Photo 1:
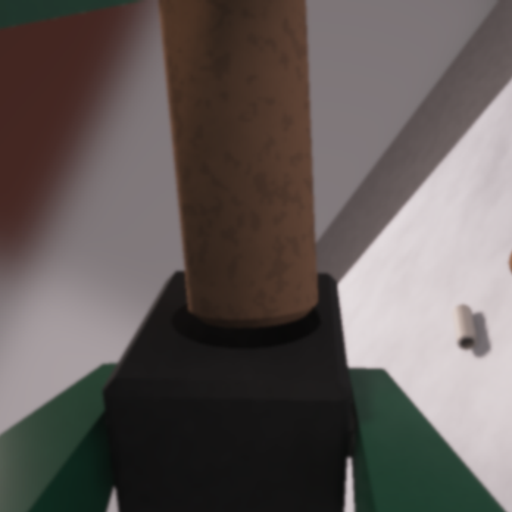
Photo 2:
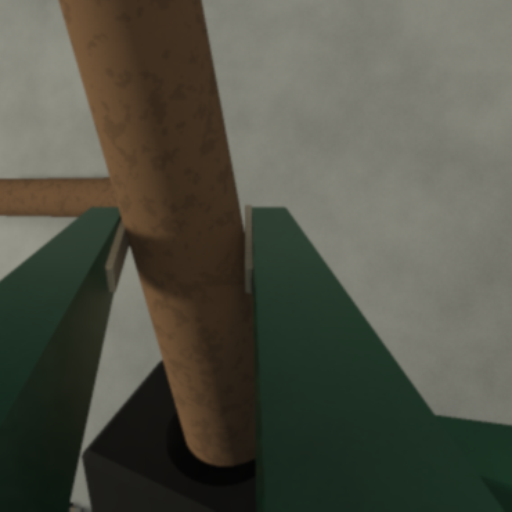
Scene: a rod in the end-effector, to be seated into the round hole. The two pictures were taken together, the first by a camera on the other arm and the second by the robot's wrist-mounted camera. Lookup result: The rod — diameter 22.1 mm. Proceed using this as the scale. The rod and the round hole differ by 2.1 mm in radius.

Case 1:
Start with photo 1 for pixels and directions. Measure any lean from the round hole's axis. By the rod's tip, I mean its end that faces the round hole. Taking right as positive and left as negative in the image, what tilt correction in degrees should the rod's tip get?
-3°
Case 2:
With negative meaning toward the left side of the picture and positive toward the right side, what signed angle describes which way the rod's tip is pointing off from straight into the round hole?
+3°
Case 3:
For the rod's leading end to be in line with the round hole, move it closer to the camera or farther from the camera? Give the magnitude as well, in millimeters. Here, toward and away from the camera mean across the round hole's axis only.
2.3 mm farther
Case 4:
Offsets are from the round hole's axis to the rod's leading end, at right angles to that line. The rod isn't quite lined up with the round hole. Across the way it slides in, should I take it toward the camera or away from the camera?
away
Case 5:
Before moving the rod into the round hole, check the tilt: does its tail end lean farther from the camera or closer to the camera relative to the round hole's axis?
farther
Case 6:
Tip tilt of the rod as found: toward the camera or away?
As found, the tip is tilted 9° toward the camera.
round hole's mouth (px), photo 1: (247, 317)
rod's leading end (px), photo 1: (254, 313)
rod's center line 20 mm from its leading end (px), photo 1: (246, 194)
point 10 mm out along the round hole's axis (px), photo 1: (245, 262)
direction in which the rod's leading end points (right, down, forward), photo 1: [0.05, 0.95, 0.30]
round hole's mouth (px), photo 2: (221, 435)
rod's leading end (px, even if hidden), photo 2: (233, 429)
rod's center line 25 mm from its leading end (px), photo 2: (214, 349)
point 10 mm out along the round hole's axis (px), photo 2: (221, 404)
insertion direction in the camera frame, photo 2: [0.01, 0.88, 0.47]
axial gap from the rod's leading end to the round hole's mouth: 1.6 mm
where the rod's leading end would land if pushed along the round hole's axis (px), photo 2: (233, 434)
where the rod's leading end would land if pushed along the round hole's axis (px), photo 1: (254, 322)
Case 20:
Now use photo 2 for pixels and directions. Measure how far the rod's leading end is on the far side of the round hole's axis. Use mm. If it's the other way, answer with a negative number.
0.2
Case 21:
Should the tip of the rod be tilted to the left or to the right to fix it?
The tip should be tilted to the left.
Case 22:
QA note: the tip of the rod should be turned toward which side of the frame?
Left
